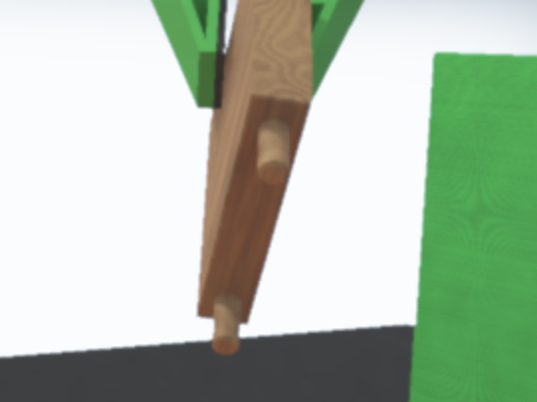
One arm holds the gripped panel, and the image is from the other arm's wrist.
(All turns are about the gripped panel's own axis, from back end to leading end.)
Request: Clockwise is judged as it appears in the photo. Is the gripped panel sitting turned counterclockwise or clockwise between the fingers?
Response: clockwise

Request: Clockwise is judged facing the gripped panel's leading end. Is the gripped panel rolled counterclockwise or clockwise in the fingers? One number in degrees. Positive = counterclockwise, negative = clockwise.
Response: -8

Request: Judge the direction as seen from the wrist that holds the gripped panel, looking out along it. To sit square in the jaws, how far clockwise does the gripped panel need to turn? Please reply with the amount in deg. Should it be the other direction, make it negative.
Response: 8
